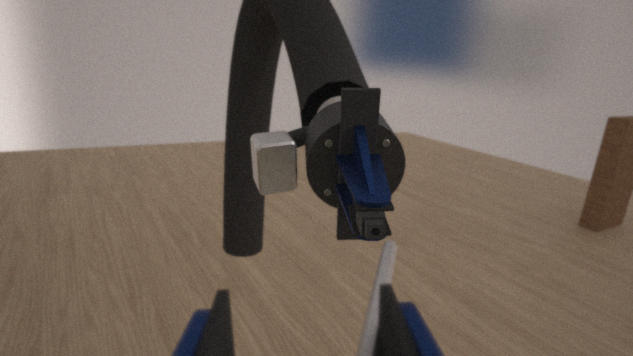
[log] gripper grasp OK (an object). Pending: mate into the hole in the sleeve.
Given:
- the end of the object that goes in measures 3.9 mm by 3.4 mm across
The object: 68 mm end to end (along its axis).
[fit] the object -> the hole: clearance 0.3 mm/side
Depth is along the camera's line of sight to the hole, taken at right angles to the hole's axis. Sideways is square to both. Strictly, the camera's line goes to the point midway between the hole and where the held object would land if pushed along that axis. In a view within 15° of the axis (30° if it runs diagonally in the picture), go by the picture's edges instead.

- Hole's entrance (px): (375, 232)
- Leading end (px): (389, 245)
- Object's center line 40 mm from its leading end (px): (369, 343)
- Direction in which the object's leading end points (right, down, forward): [0.26, -0.28, 0.92]
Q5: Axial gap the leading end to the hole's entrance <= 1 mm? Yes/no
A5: No
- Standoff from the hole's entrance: 67.5 mm
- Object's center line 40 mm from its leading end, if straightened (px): (439, 347)
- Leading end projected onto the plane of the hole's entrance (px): (356, 175)
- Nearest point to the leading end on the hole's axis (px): (417, 328)
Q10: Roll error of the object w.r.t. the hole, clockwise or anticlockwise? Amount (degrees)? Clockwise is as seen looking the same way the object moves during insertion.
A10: Hard to tell from this view: probably between 6 deg clockwise and 25 deg anticlockwise. A closer look or another angle would help.
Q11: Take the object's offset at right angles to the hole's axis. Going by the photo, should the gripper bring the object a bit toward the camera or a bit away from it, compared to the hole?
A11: A bit away from the camera, 28.5 mm.
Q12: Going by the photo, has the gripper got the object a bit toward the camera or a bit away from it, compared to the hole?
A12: A bit toward the camera, 28.5 mm.
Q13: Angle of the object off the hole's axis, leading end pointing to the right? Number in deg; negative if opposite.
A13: 16
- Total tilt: 18 deg
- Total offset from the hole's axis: 28.6 mm
